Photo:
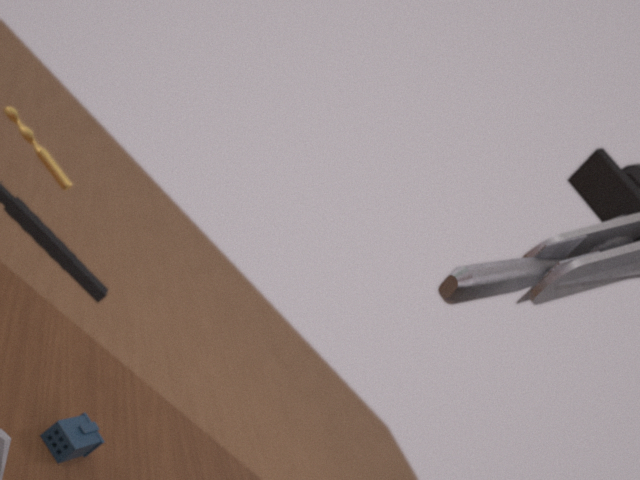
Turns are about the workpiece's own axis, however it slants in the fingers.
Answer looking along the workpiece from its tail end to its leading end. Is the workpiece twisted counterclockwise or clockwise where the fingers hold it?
Clockwise

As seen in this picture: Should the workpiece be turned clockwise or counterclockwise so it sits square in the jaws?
Clockwise

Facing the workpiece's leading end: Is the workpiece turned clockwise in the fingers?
No
